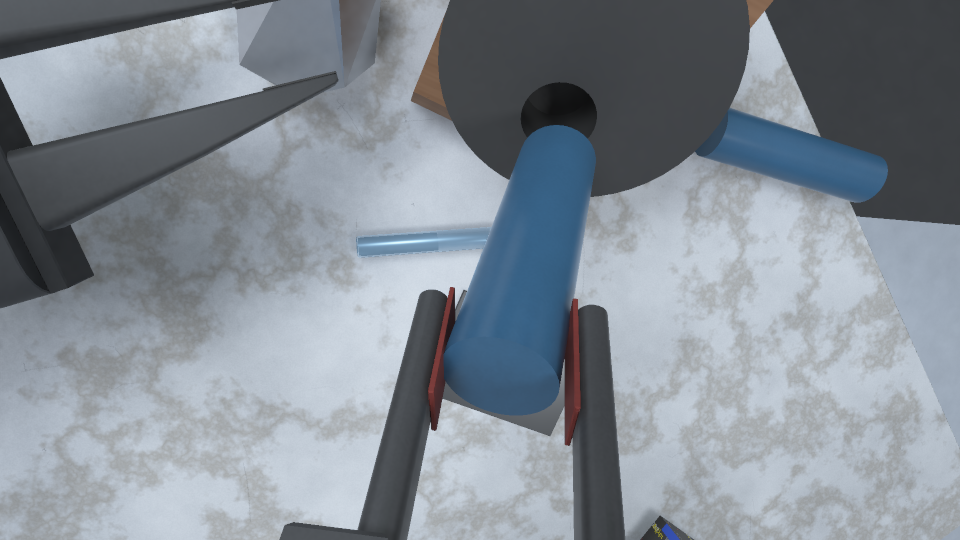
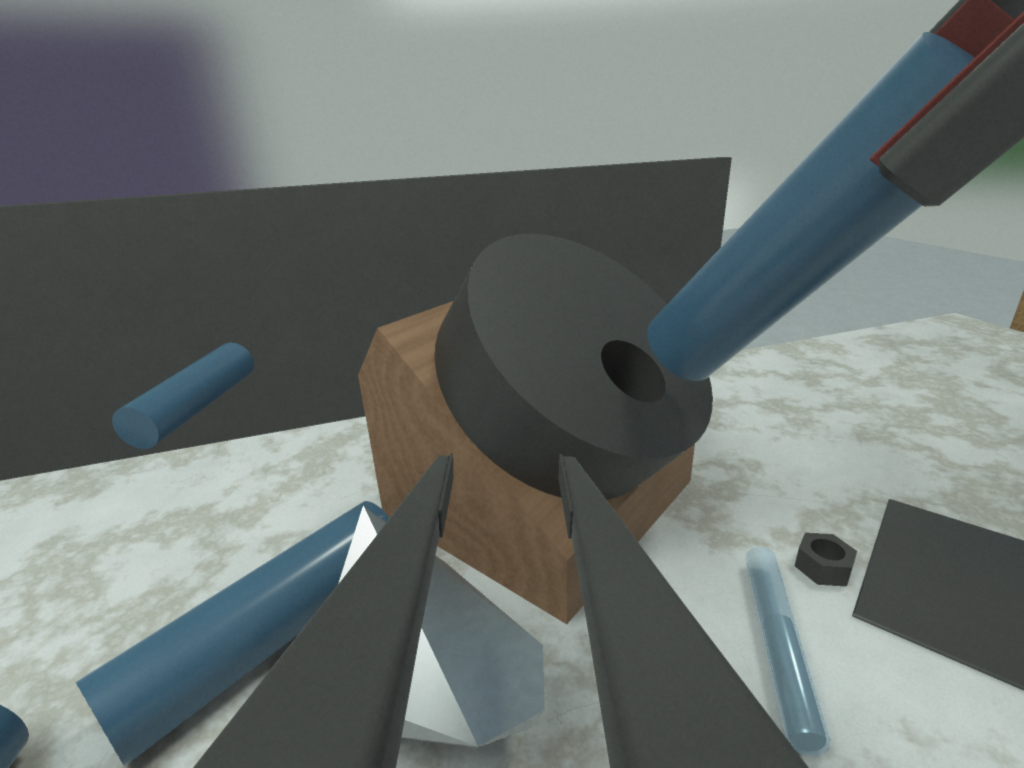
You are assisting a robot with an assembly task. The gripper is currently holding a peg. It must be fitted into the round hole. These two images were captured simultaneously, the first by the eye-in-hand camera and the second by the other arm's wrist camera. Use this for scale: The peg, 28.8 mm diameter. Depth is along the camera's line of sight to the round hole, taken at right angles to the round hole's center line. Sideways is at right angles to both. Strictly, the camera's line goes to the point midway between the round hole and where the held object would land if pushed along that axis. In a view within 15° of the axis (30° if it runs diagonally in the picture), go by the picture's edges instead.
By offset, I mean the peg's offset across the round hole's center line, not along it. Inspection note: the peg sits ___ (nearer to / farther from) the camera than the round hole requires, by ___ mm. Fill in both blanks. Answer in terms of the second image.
Farther from, 2.6 mm
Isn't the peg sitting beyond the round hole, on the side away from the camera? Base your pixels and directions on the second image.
Yes
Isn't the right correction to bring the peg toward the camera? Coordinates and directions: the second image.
Yes
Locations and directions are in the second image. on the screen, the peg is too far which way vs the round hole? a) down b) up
a
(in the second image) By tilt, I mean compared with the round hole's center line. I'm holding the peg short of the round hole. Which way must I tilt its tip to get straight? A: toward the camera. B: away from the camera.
A
